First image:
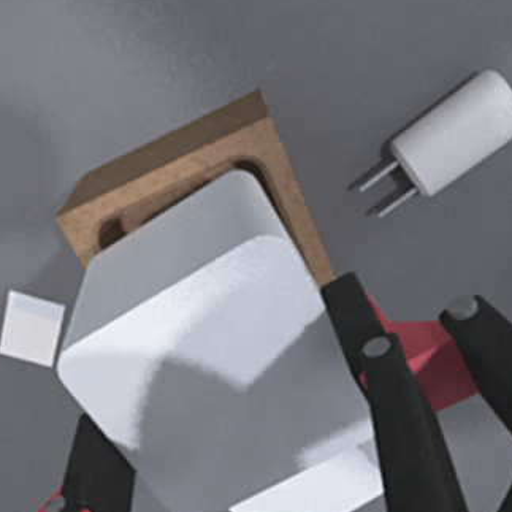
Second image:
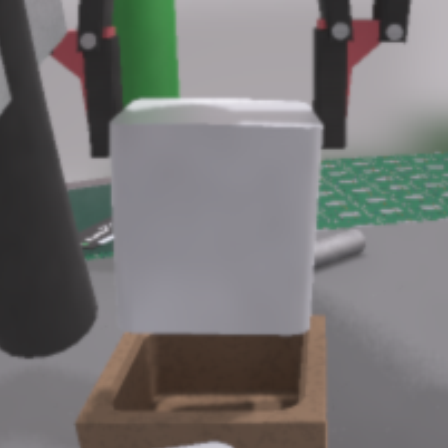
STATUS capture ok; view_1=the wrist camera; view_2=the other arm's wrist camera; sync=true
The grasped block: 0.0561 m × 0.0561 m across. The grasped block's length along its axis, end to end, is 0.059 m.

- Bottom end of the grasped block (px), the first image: (210, 293)
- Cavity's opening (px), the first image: (207, 271)
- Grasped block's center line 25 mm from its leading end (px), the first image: (216, 329)
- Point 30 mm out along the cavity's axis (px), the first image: (205, 312)
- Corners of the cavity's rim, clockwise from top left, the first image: (88, 230), (254, 152), (321, 310), (168, 370)
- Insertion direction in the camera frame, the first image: [0.05, -0.50, 0.86]
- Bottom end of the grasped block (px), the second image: (215, 296)
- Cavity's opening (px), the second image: (213, 361)
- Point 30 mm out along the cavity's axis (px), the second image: (205, 276)
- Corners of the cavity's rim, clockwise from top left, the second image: (147, 326), (303, 323), (297, 406), (106, 407)
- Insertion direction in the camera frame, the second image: [0.03, 0.87, 0.49]
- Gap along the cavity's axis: 22.5 mm
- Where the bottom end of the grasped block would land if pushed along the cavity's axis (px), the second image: (220, 359)
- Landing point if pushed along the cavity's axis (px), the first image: (211, 264)
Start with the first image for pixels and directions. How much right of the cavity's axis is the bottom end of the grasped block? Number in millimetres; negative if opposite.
+1.4
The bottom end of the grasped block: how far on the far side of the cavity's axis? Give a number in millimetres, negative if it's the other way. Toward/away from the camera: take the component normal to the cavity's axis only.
-2.6
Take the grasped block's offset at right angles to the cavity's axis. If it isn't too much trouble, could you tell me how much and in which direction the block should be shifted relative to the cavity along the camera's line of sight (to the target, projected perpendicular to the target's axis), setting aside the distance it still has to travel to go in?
2.6 mm away from the camera
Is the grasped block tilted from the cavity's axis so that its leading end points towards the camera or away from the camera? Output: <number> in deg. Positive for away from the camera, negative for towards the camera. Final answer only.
+3
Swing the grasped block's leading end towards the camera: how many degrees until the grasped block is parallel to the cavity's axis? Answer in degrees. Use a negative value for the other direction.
+3
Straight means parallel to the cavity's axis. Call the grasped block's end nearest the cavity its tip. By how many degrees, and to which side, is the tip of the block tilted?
4° to the left
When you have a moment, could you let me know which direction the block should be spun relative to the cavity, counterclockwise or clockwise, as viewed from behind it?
Clockwise
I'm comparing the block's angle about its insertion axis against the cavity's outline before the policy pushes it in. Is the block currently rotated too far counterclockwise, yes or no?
Yes.
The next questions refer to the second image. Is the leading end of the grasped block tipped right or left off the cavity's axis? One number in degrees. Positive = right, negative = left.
-5
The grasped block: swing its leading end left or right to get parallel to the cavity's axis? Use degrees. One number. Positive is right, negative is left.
+5
